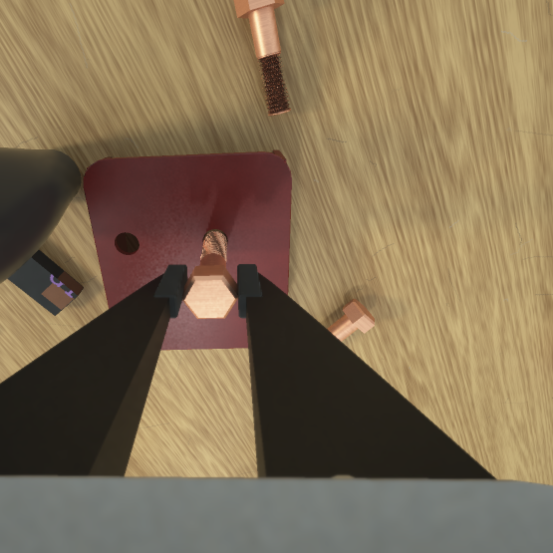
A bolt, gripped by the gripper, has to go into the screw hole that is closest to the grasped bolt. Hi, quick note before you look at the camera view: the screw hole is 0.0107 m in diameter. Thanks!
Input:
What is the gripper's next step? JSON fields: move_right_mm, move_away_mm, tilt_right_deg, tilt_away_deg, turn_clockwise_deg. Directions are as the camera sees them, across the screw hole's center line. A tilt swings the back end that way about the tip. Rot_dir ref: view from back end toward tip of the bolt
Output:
{"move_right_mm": -0.1, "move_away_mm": -0.1, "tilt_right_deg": 0, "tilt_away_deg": 0, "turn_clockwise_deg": 0}
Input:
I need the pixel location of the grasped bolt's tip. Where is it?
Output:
(215, 241)
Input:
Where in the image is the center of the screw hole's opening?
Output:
(215, 240)
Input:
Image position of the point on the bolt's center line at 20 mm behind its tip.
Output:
(213, 262)
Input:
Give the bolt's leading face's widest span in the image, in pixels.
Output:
22
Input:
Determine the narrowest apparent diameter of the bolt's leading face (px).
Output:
20
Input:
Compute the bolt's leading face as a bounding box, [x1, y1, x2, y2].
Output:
[204, 230, 226, 251]
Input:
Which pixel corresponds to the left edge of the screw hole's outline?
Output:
(202, 239)
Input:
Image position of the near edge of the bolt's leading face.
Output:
(216, 230)
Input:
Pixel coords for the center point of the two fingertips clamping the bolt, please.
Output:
(212, 273)
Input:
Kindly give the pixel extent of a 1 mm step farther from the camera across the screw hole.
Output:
2.2
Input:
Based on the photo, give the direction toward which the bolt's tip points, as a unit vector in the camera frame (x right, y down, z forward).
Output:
[0.02, -0.40, 0.92]
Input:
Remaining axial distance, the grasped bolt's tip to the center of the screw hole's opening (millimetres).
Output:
0.1 mm
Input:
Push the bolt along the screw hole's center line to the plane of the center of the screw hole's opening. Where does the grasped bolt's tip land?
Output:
(215, 241)
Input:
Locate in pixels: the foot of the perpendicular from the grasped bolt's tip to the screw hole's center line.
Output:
(215, 241)
